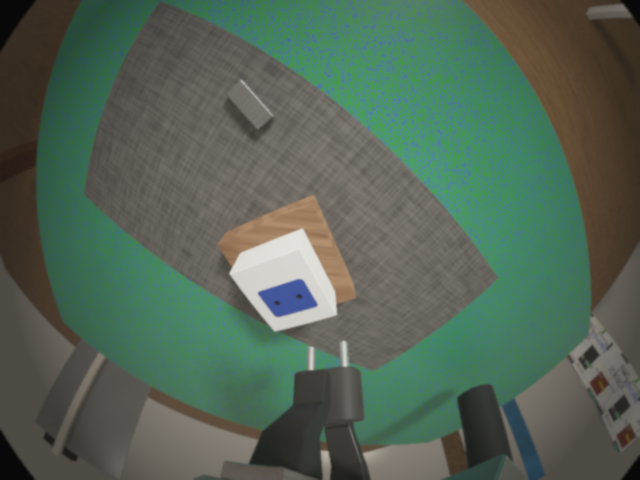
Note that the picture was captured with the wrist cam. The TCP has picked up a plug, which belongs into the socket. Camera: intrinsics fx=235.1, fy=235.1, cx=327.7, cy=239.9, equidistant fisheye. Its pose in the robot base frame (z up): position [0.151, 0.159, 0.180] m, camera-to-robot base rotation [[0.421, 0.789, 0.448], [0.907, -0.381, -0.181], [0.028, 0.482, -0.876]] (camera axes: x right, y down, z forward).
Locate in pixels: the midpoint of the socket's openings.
(287, 299)

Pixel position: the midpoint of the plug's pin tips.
(326, 345)

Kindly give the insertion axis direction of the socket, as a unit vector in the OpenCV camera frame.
[-0.03, -0.48, 0.88]

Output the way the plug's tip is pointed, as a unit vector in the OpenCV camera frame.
[-0.01, -0.67, 0.74]

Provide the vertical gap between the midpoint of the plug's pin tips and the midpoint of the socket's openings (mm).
51 mm

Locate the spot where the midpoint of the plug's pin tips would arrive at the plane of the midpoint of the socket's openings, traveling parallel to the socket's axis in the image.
(325, 286)

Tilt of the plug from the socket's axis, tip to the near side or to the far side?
Near side

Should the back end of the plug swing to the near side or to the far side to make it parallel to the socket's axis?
Near side

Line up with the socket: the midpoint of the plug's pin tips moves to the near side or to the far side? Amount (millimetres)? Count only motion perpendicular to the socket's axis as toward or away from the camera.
Far side, 16 mm

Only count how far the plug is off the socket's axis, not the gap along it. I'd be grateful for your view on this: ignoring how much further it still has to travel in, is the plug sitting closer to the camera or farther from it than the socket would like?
closer

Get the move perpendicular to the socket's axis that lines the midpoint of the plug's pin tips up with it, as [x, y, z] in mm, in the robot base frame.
[0.3, -31.1, 0.0]

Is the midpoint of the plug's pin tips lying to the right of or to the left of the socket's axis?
Right

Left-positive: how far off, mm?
-26 mm

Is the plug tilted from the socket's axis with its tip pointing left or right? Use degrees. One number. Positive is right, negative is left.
-1

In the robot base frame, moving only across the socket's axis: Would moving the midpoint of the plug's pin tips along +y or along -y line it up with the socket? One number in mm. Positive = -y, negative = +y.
31

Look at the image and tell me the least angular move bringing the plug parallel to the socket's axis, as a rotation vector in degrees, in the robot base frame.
[-6, -12, 0]

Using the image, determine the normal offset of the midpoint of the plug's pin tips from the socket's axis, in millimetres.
31 mm
